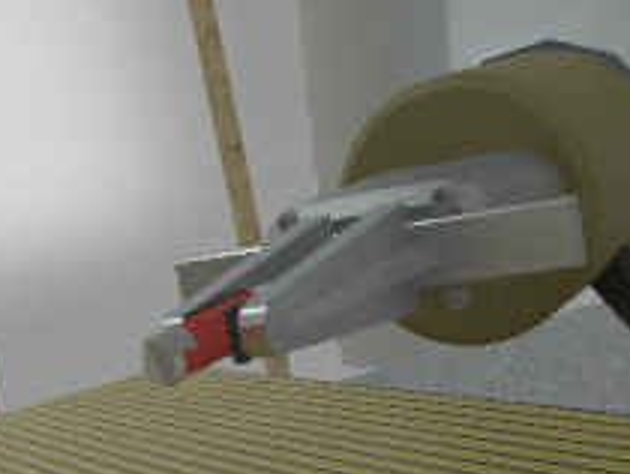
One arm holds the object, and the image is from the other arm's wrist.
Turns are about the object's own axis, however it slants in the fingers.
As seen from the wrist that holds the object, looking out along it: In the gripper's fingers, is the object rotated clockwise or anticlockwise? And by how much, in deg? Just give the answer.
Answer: Clockwise, 12.6 deg

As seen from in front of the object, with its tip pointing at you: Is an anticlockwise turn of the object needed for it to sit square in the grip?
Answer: No

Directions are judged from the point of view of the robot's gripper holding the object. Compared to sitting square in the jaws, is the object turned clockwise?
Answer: Yes

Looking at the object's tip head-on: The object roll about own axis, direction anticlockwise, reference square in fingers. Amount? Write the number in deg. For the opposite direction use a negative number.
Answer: 12.6

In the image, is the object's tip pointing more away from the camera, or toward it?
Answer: Toward
